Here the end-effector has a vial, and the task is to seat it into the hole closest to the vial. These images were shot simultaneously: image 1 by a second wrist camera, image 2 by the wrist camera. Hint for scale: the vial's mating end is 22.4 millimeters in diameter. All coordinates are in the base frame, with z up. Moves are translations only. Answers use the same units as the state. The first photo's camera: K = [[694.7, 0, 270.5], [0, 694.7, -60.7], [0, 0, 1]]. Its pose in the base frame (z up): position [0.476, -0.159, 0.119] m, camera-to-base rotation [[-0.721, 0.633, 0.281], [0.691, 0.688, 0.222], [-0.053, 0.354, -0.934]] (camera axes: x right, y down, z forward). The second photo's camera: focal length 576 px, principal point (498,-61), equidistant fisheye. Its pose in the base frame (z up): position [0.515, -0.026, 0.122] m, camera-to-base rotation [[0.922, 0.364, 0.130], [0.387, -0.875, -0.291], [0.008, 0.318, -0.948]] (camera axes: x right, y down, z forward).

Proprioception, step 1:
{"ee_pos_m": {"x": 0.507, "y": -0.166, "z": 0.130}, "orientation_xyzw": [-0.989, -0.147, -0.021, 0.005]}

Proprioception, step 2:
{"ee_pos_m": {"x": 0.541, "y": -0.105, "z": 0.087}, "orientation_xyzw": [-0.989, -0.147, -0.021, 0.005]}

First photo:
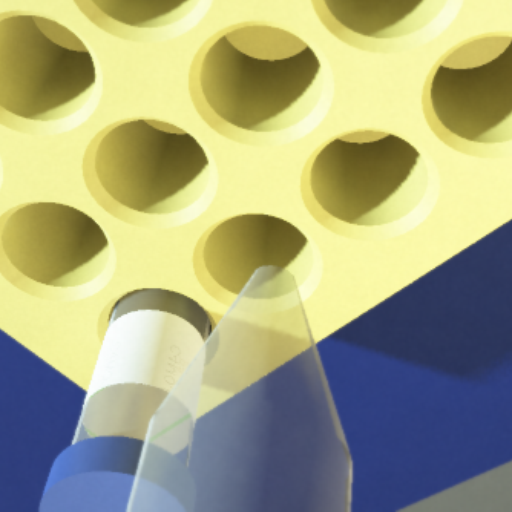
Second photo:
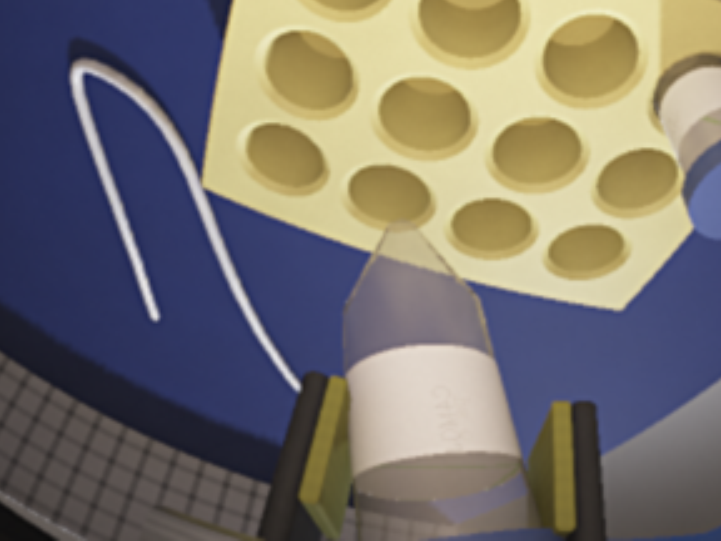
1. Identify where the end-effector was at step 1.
{"x": 0.507, "y": -0.166, "z": 0.130}
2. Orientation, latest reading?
[-0.989, -0.147, -0.021, 0.005]
